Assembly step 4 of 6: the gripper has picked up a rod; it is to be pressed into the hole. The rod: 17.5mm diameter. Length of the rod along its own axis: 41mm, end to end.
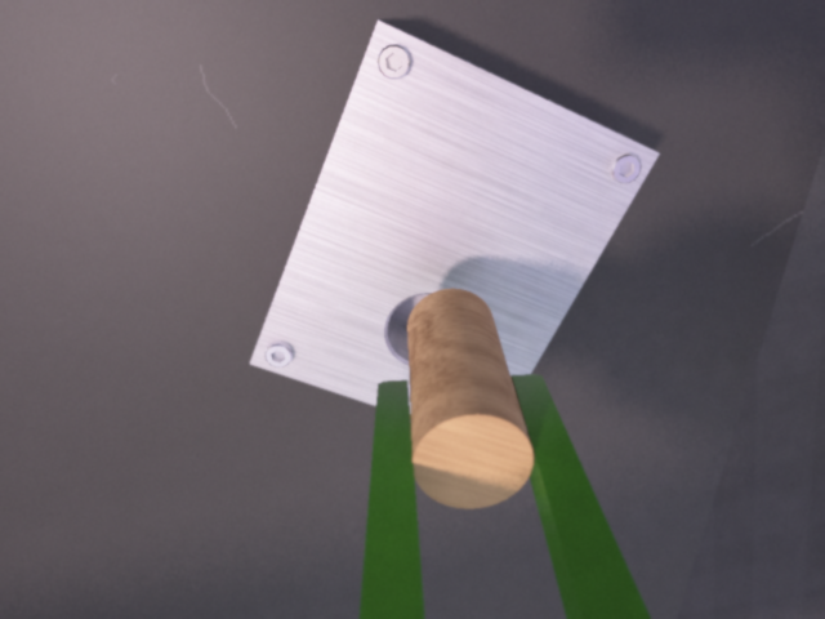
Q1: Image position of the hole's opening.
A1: (426, 332)
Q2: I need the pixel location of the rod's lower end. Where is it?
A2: (450, 327)
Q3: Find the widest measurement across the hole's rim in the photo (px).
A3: 79
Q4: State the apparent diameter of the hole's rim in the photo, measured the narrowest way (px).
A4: 69
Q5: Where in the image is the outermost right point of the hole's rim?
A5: (465, 324)
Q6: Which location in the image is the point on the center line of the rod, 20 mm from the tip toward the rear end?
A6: (459, 383)
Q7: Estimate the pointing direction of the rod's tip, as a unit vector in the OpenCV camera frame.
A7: [-0.02, -0.46, 0.89]
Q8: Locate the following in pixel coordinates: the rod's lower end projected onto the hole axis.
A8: (432, 372)
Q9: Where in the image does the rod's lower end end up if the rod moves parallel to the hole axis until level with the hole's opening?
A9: (442, 291)
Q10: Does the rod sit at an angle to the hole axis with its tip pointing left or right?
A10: right
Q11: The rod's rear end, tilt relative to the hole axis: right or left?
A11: left
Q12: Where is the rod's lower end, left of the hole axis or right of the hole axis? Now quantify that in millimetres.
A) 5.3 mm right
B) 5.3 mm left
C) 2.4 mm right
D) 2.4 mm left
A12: A
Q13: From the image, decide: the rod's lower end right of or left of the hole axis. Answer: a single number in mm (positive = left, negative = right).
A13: -5.3
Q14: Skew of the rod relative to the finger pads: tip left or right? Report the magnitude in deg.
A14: 1 deg right
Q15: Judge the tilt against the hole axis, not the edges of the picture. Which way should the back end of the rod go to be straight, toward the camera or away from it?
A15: Toward the camera, by 2°.
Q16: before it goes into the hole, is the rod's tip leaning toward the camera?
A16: yes
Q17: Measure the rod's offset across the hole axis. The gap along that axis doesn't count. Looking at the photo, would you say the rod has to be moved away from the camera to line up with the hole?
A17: Yes
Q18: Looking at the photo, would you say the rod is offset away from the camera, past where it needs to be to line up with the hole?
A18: No
